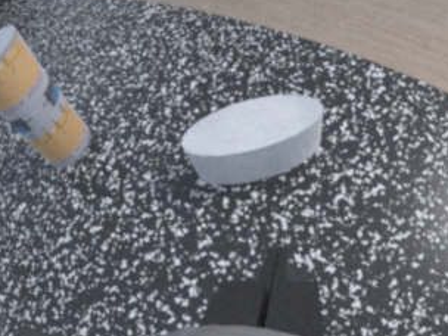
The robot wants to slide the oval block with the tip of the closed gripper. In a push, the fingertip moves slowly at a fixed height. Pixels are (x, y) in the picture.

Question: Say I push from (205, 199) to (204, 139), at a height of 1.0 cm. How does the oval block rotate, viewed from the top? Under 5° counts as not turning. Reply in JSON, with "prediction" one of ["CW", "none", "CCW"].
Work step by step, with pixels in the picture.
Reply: In the picture, it goes mostly up.
The center of mass is at (255, 140). Projected to the push's height, it's at (257, 148).
The push's line passes left of the center of mass.
Pushing up, left of the center of mass, turns it clockwise.
Answer: {"prediction": "CW"}
